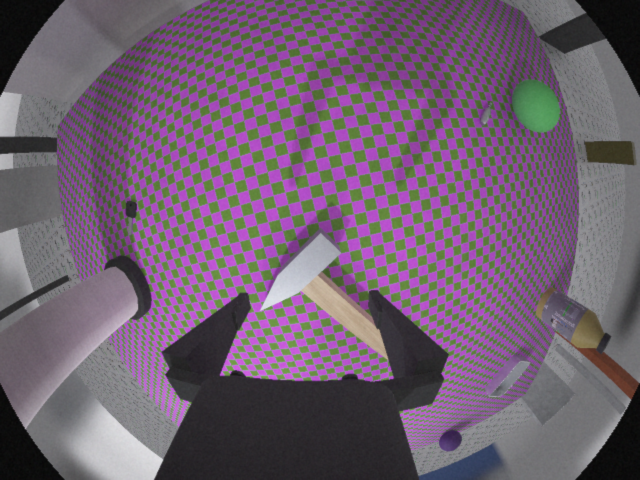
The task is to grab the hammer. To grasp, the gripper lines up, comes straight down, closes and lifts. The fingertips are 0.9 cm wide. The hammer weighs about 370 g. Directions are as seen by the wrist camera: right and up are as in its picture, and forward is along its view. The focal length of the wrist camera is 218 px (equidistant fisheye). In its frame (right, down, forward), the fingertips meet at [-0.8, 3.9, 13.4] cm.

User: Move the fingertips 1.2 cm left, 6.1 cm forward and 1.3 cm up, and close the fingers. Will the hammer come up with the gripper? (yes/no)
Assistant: yes

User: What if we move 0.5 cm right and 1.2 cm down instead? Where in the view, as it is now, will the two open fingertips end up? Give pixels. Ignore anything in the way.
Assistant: [257, 317] and [374, 315]

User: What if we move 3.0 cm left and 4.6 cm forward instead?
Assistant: [234, 285] and [321, 284]

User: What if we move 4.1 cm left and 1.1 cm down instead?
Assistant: [198, 310] and [303, 315]

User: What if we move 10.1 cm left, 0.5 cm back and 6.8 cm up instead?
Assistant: [136, 205] and [212, 193]

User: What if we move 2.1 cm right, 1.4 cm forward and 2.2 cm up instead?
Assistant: [283, 266] and [392, 262]

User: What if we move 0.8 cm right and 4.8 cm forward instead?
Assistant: [275, 286] and [364, 283]
